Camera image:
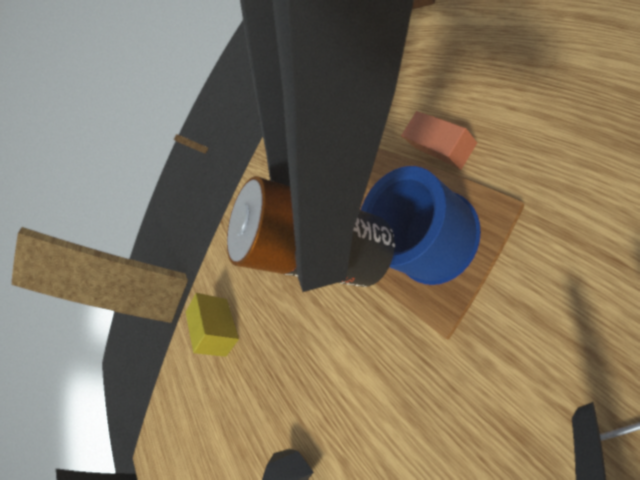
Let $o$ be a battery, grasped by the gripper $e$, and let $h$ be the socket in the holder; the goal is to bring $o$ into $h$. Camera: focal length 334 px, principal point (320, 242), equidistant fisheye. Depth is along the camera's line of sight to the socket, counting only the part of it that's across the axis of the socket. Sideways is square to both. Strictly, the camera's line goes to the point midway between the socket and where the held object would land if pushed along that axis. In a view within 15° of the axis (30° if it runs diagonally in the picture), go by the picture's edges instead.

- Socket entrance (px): (397, 213)
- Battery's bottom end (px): (368, 251)
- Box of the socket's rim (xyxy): [367, 178, 431, 251]
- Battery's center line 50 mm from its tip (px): (269, 226)
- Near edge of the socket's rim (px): (427, 226)
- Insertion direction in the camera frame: [0.72, 0.27, 0.64]
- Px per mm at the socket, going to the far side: 1.7
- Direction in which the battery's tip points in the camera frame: [0.81, 0.19, 0.56]
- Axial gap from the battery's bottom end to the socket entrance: 2 mm
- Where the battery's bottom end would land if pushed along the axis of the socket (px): (371, 252)
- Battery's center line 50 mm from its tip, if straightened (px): (280, 216)
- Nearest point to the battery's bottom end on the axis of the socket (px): (394, 212)
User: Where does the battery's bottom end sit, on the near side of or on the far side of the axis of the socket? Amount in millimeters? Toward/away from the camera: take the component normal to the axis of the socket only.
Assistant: Far side, 4 mm
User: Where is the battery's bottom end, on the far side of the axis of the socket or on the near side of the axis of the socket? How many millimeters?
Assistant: Far side, 4 mm
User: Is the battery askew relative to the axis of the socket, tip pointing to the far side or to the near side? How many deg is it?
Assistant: Near side, 5 degrees
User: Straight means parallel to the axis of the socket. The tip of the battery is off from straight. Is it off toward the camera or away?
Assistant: toward
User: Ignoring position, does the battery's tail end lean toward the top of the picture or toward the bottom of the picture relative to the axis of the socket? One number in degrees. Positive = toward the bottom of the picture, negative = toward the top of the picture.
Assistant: 6
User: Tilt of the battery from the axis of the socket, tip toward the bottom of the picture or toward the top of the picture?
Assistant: Up
